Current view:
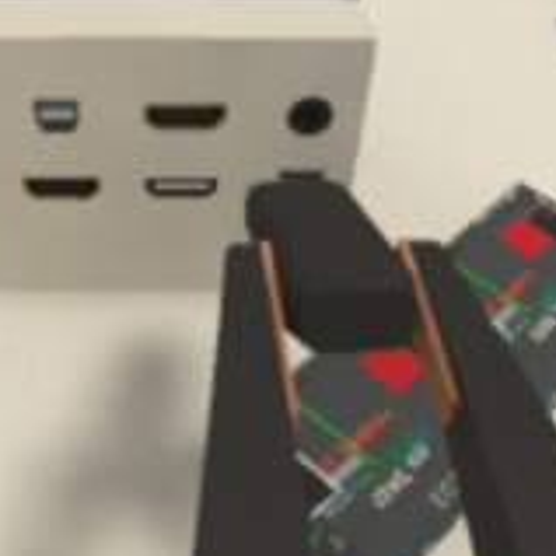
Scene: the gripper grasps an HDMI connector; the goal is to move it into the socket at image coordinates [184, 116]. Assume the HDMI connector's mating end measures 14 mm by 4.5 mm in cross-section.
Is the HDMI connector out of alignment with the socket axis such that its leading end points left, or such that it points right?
left
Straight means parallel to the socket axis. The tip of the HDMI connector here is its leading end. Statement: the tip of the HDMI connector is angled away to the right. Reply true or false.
false
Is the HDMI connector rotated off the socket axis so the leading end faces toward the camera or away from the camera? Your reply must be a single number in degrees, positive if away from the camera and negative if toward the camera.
22
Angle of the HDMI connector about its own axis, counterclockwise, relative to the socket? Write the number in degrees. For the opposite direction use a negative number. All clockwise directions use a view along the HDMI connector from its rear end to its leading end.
0
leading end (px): [288, 191]
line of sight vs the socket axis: 35 degrees
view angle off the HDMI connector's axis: 20 degrees
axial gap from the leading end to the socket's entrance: 0.0239 m
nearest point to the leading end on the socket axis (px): [191, 197]
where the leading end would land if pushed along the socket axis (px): [269, 112]
